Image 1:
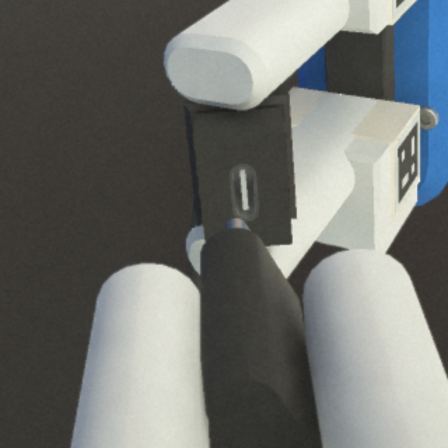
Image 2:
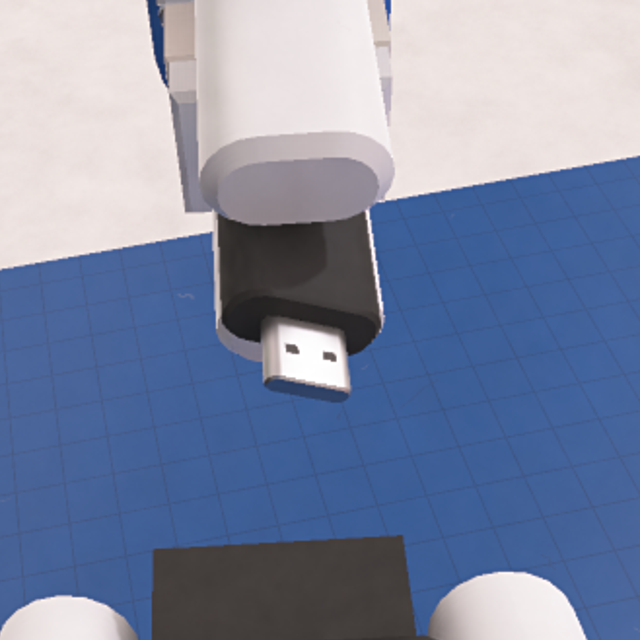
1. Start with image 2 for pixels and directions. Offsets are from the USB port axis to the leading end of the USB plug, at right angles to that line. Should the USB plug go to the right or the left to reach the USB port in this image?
The left
